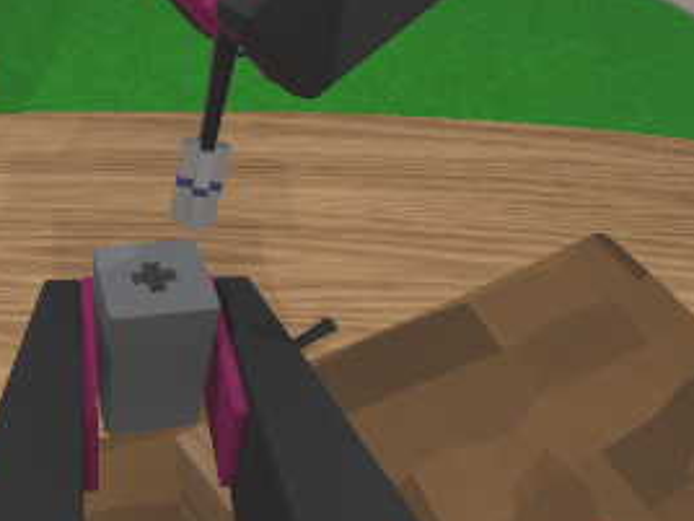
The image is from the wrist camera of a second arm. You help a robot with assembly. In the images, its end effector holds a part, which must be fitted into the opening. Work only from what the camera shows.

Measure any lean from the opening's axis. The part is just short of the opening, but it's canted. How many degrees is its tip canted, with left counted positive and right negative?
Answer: +4.8°
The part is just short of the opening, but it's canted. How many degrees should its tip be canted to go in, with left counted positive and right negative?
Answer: -4.8°
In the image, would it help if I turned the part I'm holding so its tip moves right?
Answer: Yes
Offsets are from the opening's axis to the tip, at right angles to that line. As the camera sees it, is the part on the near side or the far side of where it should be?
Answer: the far side
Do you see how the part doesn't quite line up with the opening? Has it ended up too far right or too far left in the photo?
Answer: It's ended up too far right.
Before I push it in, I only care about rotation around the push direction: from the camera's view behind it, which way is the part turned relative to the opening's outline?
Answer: Clockwise
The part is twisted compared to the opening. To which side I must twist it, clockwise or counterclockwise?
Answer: Counterclockwise
